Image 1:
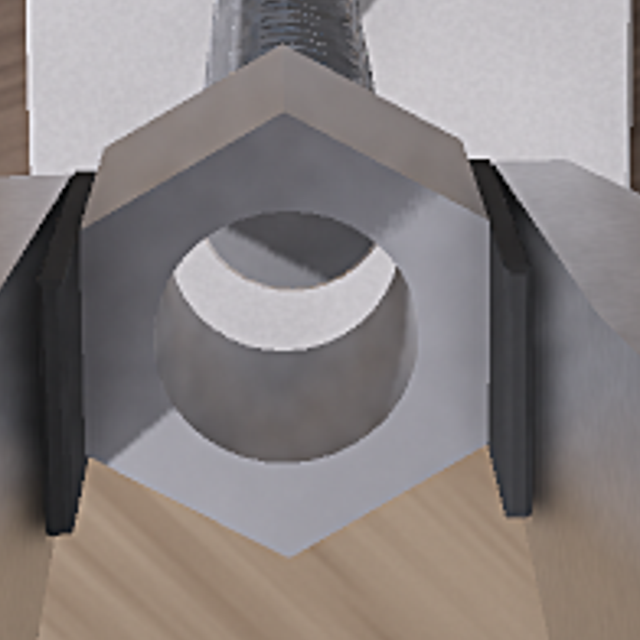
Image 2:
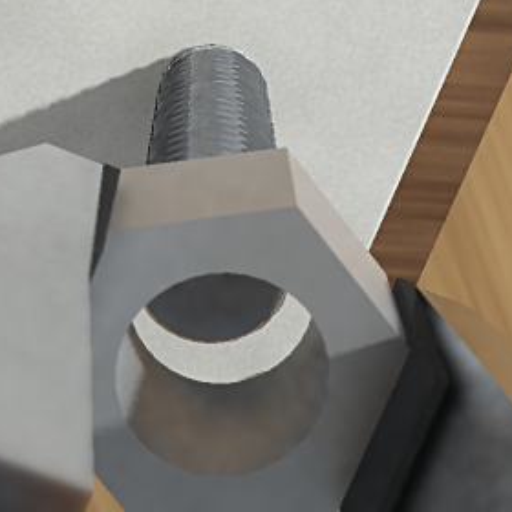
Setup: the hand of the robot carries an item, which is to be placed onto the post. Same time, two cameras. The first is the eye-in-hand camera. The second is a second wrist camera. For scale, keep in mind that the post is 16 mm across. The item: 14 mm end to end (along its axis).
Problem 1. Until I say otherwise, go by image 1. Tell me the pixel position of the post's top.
[292, 197]
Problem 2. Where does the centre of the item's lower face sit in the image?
[284, 240]
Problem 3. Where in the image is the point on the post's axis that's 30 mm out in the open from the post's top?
[300, 424]
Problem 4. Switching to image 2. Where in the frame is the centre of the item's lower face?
[221, 294]
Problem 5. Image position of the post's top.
[212, 268]
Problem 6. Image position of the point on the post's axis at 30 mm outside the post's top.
[211, 461]
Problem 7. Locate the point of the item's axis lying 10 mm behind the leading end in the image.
[222, 351]
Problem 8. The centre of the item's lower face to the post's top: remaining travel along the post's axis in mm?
5.9 mm
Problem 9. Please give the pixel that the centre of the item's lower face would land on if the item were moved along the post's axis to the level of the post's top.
[221, 265]
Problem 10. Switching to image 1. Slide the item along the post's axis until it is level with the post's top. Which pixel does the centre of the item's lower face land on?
[283, 205]
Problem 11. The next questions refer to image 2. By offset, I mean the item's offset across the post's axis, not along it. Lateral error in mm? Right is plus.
0.9 mm
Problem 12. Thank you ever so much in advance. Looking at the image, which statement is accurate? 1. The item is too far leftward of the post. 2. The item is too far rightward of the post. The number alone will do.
2
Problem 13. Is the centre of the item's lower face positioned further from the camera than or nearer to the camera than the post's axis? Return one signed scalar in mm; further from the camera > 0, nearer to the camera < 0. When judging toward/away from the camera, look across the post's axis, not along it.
-0.3
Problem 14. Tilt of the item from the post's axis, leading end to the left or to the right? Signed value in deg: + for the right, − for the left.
0
